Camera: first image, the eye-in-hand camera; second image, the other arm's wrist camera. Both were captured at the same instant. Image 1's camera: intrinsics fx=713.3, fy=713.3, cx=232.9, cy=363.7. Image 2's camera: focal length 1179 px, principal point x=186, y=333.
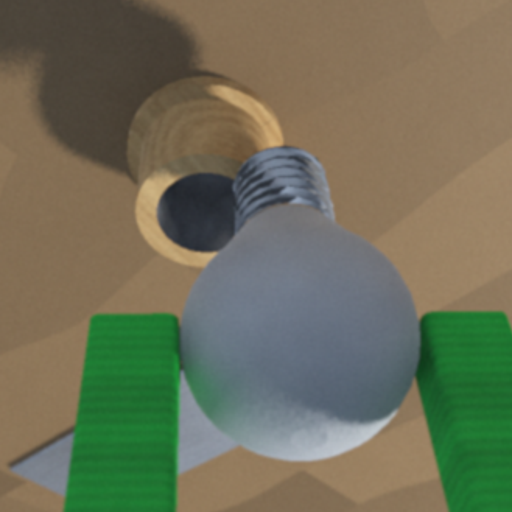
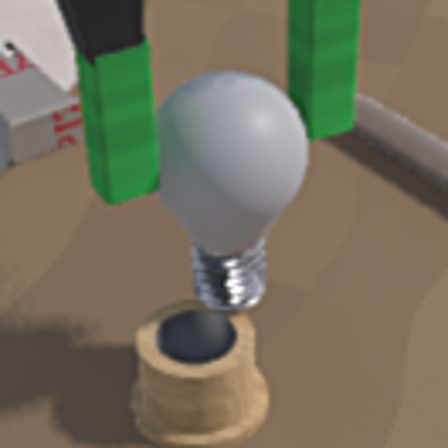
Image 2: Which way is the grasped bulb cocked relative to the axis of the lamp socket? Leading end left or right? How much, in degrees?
0°

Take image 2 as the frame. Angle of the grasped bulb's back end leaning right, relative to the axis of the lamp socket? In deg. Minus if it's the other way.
0

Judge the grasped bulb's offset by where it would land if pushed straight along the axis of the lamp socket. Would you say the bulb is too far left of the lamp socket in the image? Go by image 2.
No

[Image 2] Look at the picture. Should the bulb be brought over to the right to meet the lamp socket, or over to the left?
left

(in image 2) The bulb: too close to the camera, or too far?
Too far

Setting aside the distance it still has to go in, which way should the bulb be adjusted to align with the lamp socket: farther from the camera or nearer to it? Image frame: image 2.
Nearer
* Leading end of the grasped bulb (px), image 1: x=279, y=184
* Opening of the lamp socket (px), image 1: x=206, y=214
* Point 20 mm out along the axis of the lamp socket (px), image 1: x=206, y=324
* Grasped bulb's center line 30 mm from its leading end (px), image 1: x=301, y=367
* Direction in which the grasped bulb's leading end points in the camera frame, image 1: [-0.03, -0.76, 0.64]
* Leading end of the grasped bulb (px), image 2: x=229, y=289
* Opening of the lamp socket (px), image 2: x=195, y=336
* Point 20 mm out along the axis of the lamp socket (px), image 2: x=190, y=236
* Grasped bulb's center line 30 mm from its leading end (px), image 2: x=225, y=132
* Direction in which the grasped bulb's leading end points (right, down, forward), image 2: [0.04, 0.74, 0.67]
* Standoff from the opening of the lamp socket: 2 mm
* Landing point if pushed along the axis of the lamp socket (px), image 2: x=229, y=296
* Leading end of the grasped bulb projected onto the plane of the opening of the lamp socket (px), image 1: x=278, y=176

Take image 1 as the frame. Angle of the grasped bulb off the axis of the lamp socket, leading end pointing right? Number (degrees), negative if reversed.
0
